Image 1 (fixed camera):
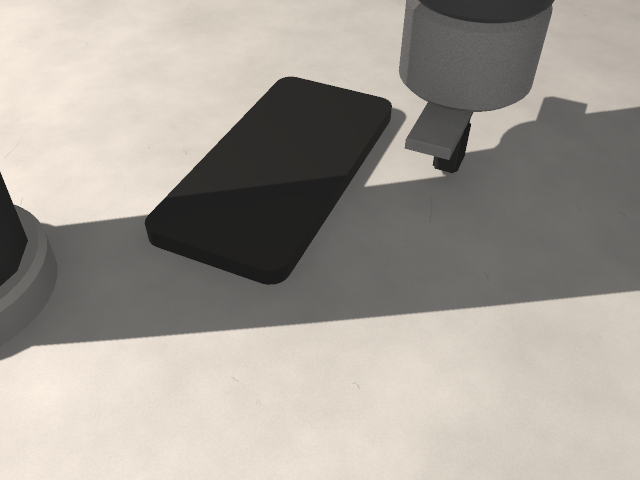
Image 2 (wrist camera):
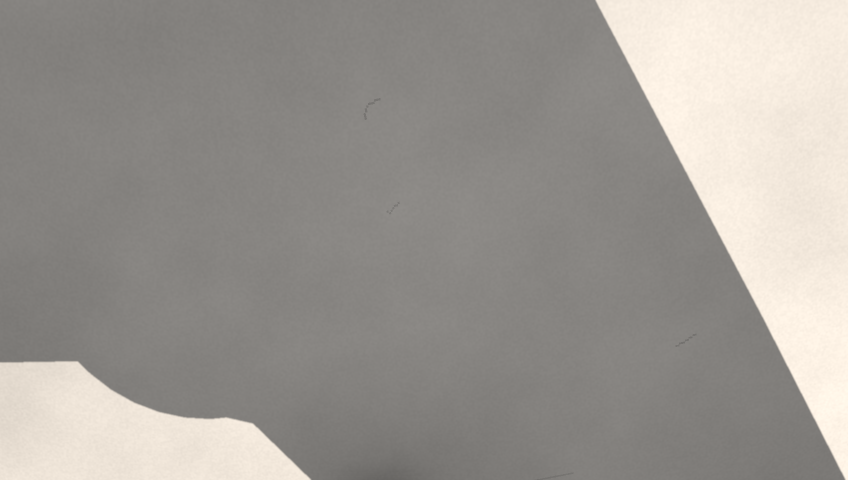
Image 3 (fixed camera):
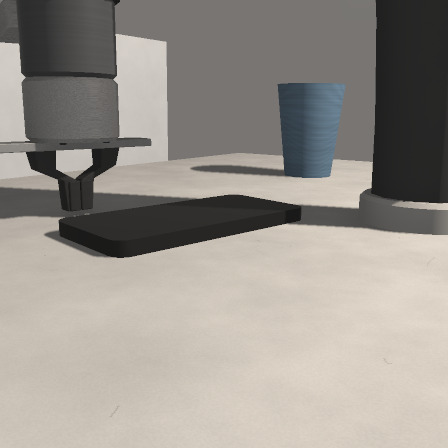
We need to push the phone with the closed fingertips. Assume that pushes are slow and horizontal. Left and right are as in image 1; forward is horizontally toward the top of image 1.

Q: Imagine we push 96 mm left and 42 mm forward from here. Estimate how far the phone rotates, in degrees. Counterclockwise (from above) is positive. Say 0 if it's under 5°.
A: 35
